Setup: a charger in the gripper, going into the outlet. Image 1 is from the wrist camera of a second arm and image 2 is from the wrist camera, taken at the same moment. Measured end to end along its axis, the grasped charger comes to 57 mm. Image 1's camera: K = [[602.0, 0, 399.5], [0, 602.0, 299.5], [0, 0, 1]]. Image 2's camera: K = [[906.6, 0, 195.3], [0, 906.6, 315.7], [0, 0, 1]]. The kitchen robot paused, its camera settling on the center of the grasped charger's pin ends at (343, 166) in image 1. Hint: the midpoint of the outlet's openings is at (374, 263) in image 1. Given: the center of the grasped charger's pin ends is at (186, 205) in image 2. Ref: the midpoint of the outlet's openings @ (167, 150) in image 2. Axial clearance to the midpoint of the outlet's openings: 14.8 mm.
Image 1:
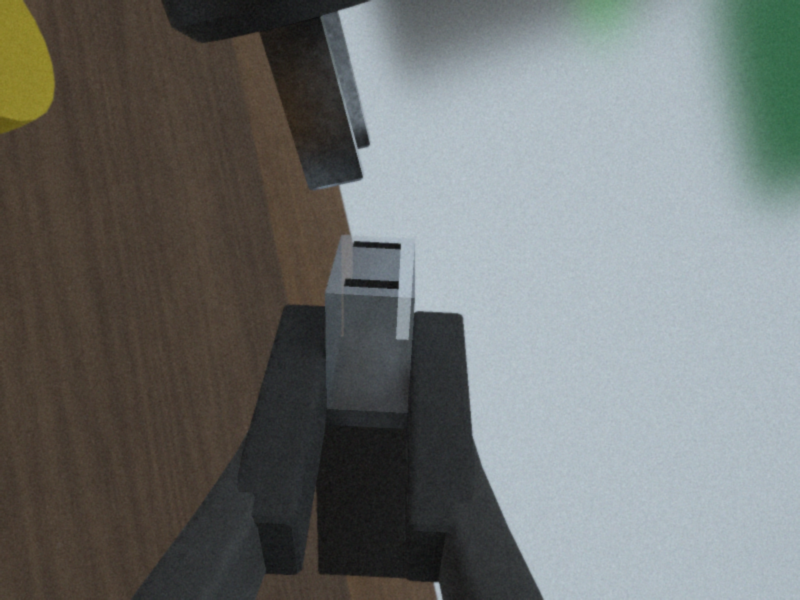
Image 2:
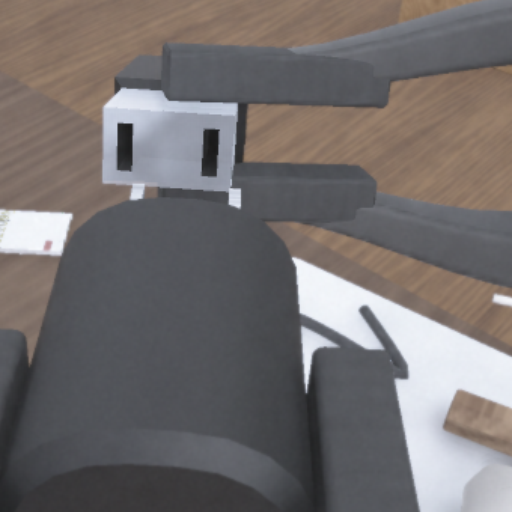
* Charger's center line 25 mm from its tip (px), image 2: (174, 320)
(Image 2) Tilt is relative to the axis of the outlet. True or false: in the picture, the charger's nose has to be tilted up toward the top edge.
False
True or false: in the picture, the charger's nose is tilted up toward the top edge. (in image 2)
True
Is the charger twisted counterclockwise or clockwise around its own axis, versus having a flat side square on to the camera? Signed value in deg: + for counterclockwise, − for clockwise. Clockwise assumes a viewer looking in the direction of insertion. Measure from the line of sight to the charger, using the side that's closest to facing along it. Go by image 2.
3.2
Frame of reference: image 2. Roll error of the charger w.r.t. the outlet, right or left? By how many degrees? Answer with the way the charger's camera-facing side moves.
0.0°
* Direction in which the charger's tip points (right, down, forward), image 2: [0.04, -0.62, 0.79]
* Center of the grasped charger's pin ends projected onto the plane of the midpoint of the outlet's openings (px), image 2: (194, 178)
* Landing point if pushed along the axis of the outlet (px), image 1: (342, 274)
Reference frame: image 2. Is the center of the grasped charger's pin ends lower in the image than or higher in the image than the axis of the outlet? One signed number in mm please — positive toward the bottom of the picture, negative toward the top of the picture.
4.2
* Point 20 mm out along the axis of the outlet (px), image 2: (151, 183)
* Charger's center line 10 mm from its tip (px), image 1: (319, 82)
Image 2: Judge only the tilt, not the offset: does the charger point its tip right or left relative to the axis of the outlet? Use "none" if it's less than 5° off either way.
none
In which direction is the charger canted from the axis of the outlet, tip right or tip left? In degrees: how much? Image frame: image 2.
1.5° left
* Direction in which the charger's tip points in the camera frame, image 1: [0.22, 0.84, 0.50]
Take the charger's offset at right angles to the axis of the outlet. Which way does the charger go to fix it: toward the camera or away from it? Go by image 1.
Away from the camera, 3.9 mm.
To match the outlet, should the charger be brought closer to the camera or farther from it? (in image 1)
Farther
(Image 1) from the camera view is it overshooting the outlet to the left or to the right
to the left
